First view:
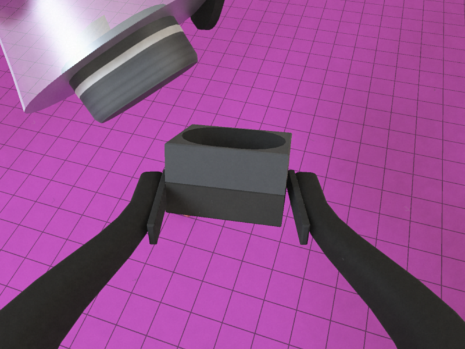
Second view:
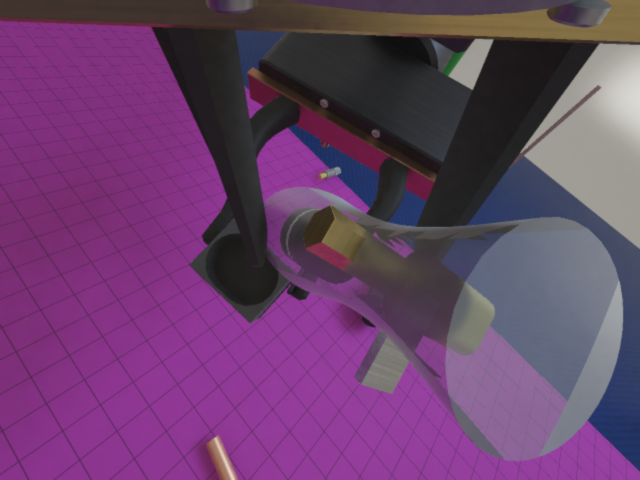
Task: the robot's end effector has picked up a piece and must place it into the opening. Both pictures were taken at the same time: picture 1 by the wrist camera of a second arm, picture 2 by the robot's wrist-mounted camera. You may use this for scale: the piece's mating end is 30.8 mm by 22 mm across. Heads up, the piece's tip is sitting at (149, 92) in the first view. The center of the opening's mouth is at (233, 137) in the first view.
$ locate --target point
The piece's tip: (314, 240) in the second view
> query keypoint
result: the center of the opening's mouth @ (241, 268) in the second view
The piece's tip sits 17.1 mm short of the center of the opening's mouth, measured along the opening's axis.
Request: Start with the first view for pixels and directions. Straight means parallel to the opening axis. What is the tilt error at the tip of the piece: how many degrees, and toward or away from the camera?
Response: 7° toward the camera
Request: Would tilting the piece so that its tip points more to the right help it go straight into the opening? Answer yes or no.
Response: no
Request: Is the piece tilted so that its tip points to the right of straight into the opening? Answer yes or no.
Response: yes
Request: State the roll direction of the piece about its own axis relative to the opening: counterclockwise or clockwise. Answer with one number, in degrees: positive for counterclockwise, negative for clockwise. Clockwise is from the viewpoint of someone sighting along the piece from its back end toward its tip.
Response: +13
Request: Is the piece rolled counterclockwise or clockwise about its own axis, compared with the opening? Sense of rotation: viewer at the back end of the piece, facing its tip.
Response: Counterclockwise
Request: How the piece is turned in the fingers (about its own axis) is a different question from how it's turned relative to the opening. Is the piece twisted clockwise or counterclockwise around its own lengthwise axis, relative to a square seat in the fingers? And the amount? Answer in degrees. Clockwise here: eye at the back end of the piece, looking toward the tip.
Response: Clockwise, 32°
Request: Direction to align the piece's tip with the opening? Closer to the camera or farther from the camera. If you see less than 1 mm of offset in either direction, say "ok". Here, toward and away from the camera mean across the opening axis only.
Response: Farther
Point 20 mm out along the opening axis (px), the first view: (236, 76)
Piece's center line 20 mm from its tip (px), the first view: (102, 21)
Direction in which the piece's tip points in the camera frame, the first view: [0.53, 0.82, 0.23]
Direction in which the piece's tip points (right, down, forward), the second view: [-0.46, -0.21, 0.86]
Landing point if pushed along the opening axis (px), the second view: (314, 246)
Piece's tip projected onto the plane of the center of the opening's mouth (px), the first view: (151, 156)
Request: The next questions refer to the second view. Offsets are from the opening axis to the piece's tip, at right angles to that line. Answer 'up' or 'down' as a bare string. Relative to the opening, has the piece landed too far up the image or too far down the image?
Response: up
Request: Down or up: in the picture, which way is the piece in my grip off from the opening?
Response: up
